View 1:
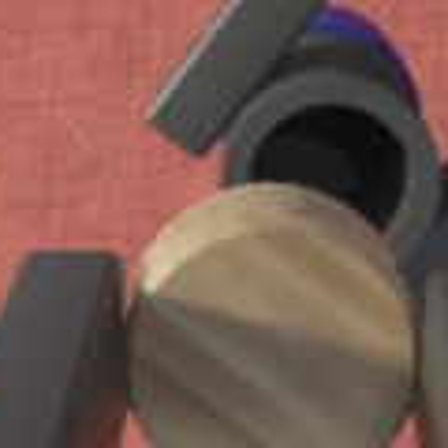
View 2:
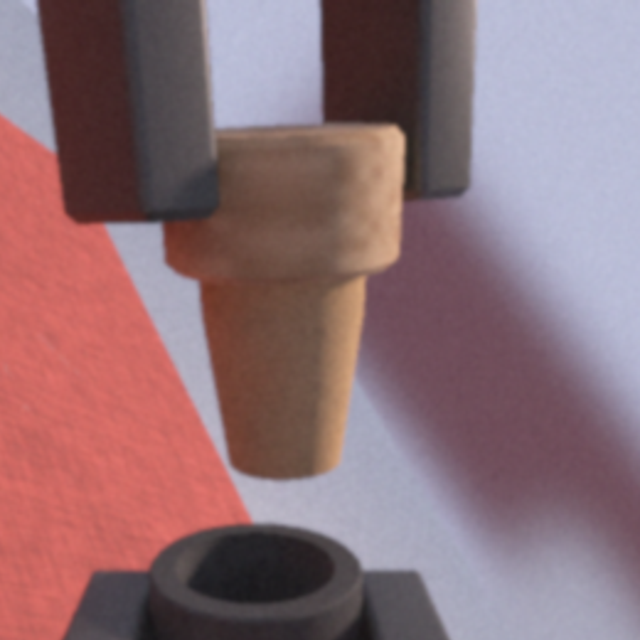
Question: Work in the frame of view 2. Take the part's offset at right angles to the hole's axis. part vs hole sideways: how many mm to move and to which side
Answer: 4 mm, left
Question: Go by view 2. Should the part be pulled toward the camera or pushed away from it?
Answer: pulled
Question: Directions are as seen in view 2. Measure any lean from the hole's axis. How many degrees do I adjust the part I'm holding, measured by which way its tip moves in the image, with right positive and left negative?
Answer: -2°
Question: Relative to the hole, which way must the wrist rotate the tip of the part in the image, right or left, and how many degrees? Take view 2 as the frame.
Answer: Left, 2 degrees
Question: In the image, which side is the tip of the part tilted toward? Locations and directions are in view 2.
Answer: Right
